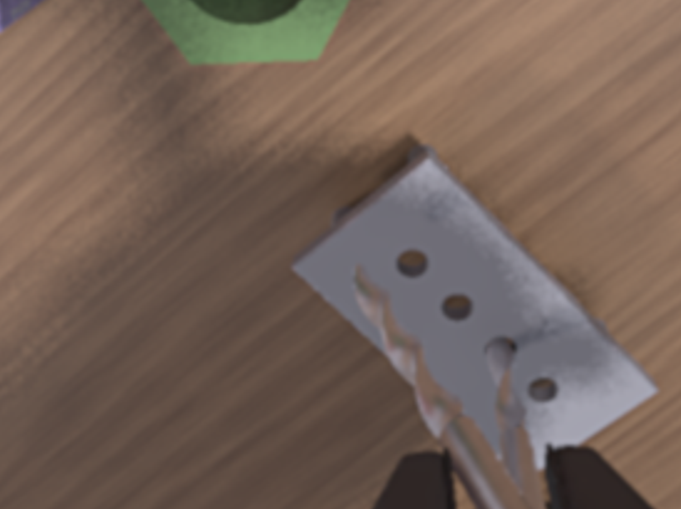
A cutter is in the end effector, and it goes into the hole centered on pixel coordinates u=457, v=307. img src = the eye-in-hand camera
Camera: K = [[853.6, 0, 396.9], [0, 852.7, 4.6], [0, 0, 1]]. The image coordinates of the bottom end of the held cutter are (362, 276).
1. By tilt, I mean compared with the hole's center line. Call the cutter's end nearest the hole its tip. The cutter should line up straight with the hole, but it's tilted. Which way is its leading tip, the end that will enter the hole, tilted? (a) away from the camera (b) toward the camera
a
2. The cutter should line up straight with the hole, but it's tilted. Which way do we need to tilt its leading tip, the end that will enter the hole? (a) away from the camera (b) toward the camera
b
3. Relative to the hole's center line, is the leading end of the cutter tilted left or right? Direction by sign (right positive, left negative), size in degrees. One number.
-21
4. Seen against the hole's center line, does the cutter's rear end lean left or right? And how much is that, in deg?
Right, 21°
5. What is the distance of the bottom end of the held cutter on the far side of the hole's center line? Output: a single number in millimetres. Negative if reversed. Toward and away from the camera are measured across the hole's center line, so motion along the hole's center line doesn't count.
-12.4
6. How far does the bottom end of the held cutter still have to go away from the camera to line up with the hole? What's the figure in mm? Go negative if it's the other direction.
12.4
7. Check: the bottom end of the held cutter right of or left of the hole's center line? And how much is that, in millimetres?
Left, 14.7 mm
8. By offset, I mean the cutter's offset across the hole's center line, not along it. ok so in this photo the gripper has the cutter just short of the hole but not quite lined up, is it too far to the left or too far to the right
too far to the left
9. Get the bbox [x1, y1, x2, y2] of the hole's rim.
[441, 293, 473, 321]
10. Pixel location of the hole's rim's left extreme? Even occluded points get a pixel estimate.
(441, 307)
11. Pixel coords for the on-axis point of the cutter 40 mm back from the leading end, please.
(480, 471)
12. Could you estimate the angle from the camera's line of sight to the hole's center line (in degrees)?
37°
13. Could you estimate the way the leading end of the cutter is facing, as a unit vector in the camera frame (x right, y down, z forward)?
[-0.35, -0.23, 0.91]
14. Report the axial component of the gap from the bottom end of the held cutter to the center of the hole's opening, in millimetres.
9.0 mm
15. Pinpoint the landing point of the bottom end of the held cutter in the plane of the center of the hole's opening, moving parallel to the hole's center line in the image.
(364, 242)
